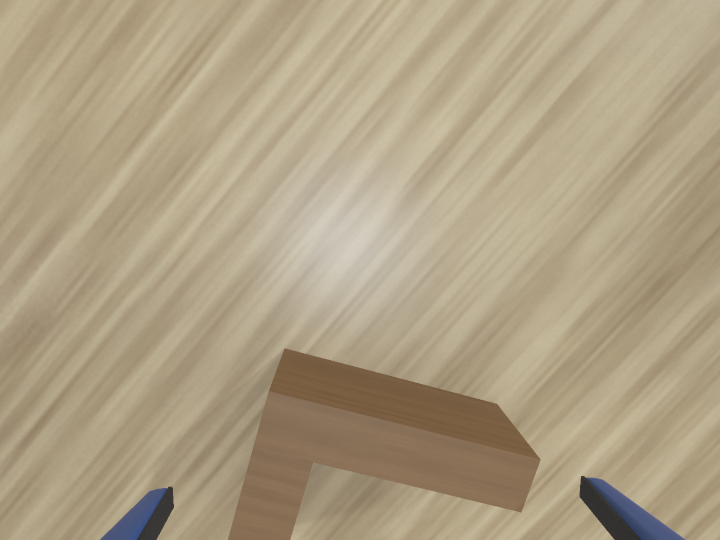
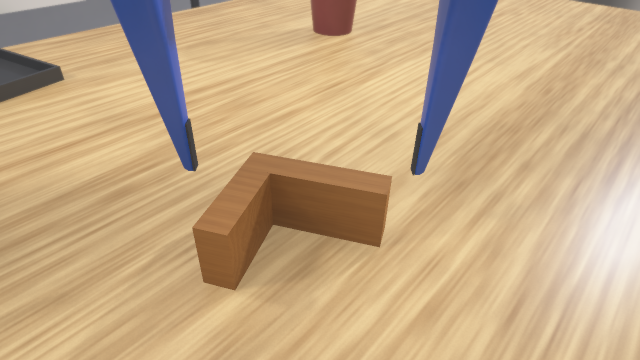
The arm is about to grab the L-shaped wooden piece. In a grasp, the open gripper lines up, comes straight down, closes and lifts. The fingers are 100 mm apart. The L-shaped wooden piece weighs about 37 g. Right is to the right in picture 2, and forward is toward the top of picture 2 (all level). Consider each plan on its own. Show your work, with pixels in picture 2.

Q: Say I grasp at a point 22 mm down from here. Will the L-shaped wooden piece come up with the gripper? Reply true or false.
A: Open fingertips: (203, 205) and (405, 208)
Their height above the table: 16 mm
Way in: clear.
The fingers overlap it by 17 mm from their tips.
Width at the pads: 76 mm
Once gripped, the pads press on it about 15° from head-on.
Weight: about 37 g
Center of mass: (286, 208), 10 mm horizontally from the middle of where it's gripped
The pads can hold that.
Answer: true

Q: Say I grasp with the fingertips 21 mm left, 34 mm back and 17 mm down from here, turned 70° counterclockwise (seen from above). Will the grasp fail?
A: Open fingertips: (181, 346) and (296, 182)
Their height above the table: 22 mm
Way in: a finger hits the L-shaped wooden piece at (292, 163).
Answer: Yes

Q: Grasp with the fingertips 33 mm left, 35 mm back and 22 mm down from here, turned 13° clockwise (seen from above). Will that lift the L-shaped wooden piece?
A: Open fingertips: (120, 237) and (339, 278)
Their height above the table: 17 mm
Way in: clear.
The fingers overlap it by 16 mm from their tips.
Width at the pads: 15 mm
Once gripped, the pads press on it head-on.
Weight: about 37 g
Center of mass: (286, 208), 44 mm horizontally from the middle of where it's gripped
The pads can hold that.
Answer: Yes.
